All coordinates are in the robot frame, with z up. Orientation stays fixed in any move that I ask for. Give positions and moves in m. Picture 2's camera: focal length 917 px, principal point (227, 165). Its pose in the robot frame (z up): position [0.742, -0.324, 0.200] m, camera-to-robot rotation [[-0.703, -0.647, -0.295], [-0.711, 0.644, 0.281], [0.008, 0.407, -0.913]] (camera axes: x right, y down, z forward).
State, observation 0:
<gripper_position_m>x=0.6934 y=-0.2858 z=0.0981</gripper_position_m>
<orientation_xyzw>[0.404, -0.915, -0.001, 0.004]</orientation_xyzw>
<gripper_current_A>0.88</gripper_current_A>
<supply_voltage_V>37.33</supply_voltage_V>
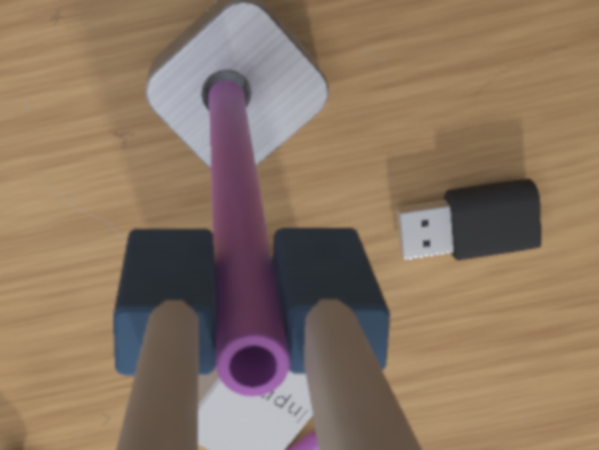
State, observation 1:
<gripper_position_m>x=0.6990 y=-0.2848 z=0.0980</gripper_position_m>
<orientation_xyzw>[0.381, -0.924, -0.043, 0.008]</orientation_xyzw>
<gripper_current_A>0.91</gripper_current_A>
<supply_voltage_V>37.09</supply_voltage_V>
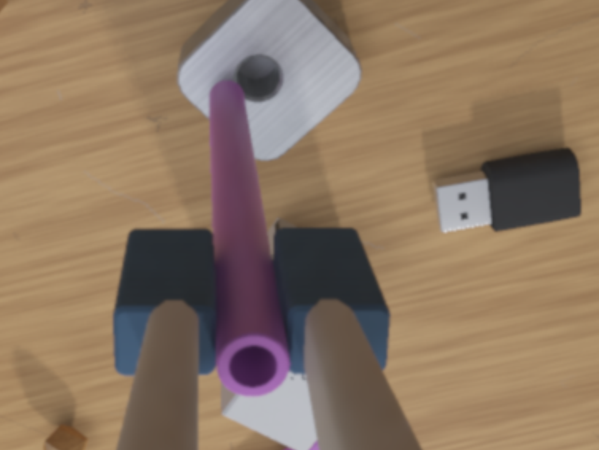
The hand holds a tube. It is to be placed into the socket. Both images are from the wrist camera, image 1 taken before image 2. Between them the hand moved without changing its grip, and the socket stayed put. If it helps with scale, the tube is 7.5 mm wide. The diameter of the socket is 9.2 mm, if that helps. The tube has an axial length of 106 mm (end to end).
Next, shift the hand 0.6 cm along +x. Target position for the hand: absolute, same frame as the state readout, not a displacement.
x=0.7050 y=-0.2848 z=0.0980

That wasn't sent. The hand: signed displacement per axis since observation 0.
x=0.0056 y=0.0010 z=-0.0001
